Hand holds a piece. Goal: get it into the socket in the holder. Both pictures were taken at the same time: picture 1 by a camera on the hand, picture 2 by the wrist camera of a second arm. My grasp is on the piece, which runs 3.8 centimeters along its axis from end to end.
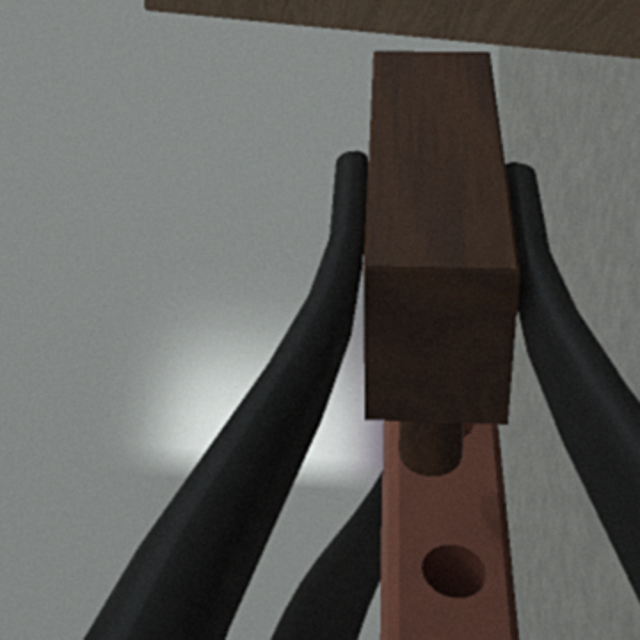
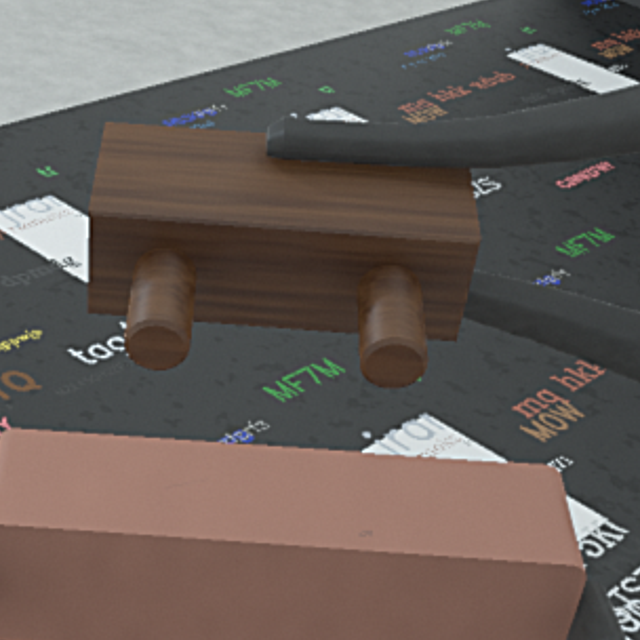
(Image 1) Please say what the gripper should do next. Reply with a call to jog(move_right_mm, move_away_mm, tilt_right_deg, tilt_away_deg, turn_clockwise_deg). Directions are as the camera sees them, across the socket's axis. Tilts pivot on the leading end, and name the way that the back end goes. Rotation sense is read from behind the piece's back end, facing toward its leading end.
jog(5.1, -0.2, 4, 2, 0)
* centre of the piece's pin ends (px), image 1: [428, 376]
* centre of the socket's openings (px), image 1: [450, 489]
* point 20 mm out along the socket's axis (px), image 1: [465, 385]
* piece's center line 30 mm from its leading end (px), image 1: [434, 197]
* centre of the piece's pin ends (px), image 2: [274, 357]
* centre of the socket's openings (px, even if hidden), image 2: [279, 500]
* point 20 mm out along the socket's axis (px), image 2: [277, 392]
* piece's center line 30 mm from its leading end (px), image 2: [278, 216]
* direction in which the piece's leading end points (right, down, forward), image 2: [-0.10, 0.69, -0.71]
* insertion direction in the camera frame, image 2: [-0.08, 0.65, -0.76]
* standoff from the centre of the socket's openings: 20.3 mm
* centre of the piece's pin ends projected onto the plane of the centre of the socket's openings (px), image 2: [276, 465]
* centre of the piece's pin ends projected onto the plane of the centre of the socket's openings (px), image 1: [415, 481]
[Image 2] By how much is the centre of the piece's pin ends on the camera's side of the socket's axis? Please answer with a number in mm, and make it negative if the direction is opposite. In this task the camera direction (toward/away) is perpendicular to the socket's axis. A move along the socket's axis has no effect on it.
5.1
